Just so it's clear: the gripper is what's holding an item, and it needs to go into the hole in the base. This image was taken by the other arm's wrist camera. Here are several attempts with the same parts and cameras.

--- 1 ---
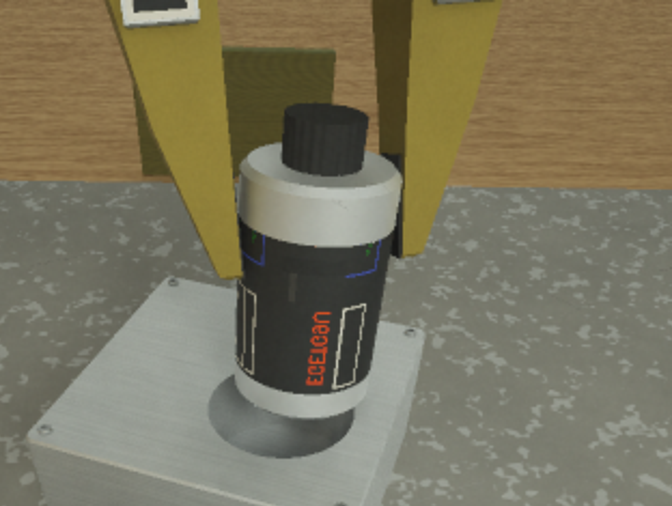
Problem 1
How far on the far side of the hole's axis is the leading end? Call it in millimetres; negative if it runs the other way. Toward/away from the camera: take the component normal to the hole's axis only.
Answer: 9.1
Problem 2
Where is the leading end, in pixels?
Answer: [300, 385]
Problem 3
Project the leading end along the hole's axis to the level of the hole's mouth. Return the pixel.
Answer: [300, 391]

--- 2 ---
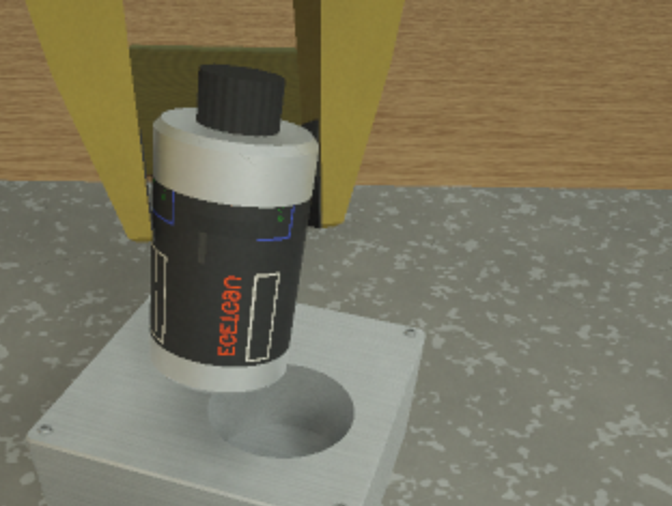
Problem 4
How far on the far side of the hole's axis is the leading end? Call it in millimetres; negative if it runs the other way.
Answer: 9.1
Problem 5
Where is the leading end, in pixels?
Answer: [218, 363]
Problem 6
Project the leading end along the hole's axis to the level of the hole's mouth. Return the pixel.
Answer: [219, 390]

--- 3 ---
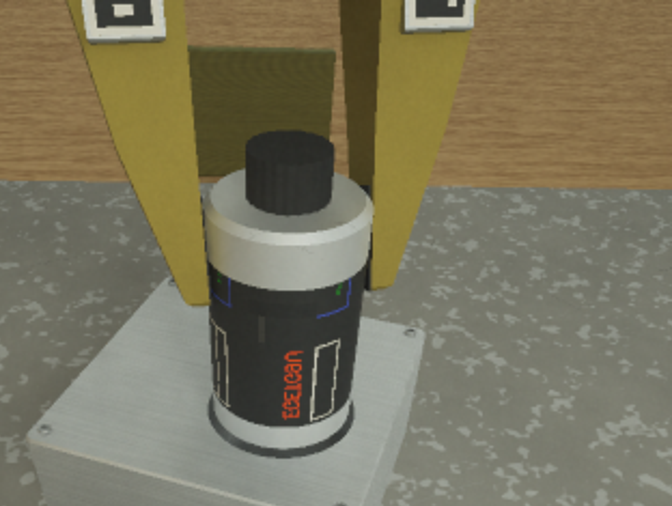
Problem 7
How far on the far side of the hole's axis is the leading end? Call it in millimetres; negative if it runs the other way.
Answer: 0.0
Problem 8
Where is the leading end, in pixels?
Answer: [281, 407]
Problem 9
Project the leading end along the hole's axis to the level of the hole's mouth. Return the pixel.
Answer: [281, 407]
